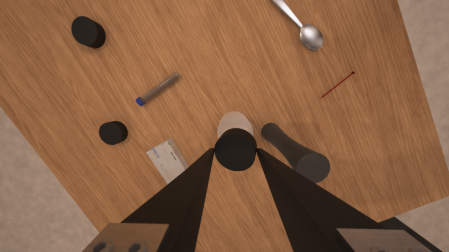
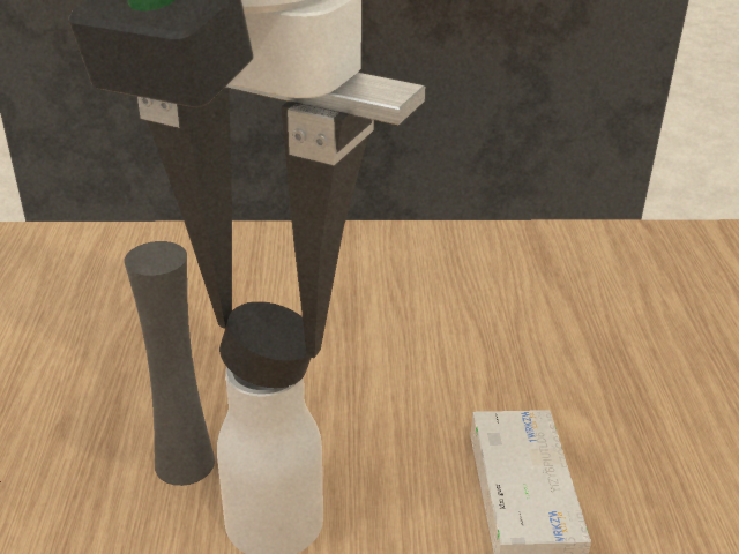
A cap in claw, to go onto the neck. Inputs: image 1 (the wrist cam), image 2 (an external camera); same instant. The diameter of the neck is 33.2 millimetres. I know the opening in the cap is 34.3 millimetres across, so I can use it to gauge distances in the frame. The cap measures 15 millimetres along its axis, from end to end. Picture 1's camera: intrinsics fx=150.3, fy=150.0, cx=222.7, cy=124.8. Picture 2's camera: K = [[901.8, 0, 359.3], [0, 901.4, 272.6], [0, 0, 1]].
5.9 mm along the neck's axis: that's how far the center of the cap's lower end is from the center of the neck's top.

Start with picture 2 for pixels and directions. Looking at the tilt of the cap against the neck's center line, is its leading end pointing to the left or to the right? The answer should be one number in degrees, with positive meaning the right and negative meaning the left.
-18

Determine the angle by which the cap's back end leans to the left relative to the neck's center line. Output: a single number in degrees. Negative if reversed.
-18

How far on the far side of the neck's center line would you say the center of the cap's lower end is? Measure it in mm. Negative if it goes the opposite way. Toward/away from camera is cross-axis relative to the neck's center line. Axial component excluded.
0
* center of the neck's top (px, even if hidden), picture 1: (236, 143)
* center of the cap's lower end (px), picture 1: (237, 145)
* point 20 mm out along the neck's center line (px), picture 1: (238, 150)
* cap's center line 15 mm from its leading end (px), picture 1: (234, 153)
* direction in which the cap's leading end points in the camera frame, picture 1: [0.30, -0.34, 0.89]
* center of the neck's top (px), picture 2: (264, 368)
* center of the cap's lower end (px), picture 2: (263, 357)
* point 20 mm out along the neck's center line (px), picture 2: (262, 331)
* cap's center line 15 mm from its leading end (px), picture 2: (272, 330)
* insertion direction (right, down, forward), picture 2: [-0.01, 0.82, 0.57]
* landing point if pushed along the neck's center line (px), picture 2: (264, 368)
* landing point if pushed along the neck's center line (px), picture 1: (237, 143)
